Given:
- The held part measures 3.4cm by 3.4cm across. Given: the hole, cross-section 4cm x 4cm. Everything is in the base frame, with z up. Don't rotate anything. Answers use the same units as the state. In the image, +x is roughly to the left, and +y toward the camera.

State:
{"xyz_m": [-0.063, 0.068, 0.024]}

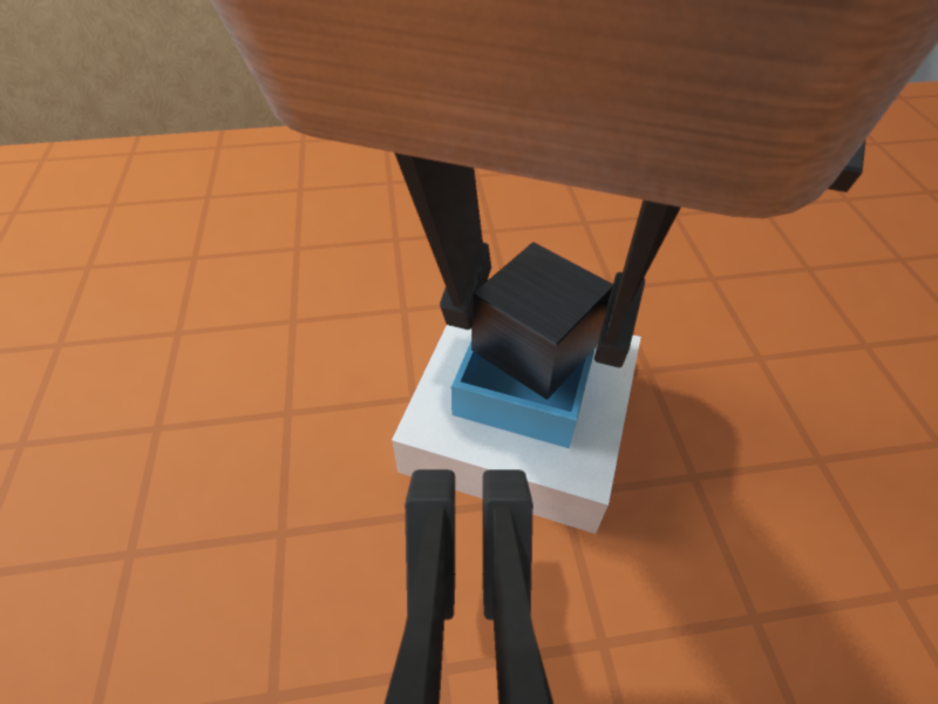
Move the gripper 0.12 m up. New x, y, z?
[-0.063, 0.068, 0.144]
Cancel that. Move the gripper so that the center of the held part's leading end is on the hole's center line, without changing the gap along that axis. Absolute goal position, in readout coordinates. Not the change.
[-0.060, 0.071, 0.024]
